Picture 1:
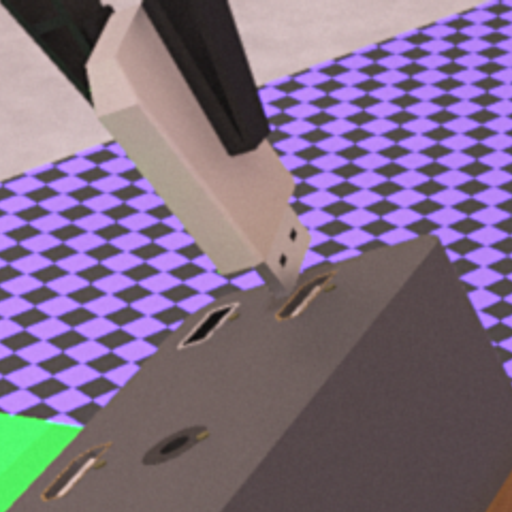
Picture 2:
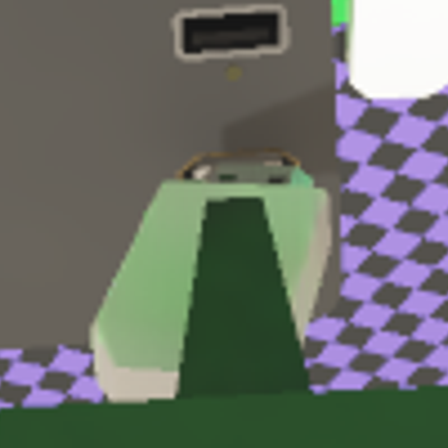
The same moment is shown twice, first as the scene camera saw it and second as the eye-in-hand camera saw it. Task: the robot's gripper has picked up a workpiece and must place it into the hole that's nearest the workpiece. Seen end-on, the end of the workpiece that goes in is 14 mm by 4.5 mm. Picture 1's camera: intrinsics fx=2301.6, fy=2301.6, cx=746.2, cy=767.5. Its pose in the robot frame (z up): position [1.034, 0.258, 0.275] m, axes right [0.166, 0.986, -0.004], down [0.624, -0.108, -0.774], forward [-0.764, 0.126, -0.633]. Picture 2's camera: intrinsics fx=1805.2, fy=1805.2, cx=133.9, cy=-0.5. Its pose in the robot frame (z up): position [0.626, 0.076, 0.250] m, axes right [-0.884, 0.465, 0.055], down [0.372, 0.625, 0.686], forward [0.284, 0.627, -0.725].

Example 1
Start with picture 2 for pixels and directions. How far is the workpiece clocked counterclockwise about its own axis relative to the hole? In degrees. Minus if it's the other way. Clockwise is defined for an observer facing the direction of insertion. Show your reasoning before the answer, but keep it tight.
Across its tip, its midline runs from [204, 176] to [313, 181]
Matched to the hole, that would run from [204, 176] to [313, 181]
So it's rolled about 0°
Answer: 0
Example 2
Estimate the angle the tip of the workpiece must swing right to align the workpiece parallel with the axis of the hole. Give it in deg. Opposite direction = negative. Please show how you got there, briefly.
Tip at [258, 179]
10 mm back along its center line: [243, 217]
If it were straight, that would be at [266, 216]
The difference has a component of 22.2 px left
At about 8.26 px/mm, that's 22.2 / 8.26 = 2.7 mm
Its tail end leans asin(2.7 / 10) = 16° that way, so its tip points right
Answer: -16
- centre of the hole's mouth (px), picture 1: [303, 297]
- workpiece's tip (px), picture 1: [291, 270]
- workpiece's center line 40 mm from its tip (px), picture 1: [143, 75]
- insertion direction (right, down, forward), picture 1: [0.38, 0.77, 0.51]
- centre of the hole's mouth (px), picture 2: [239, 173]
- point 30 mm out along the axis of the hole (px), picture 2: [261, 290]
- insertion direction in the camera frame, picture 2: [-0.03, -0.35, 0.94]
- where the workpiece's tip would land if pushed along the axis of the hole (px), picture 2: [255, 165]
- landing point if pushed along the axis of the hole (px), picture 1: [303, 292]
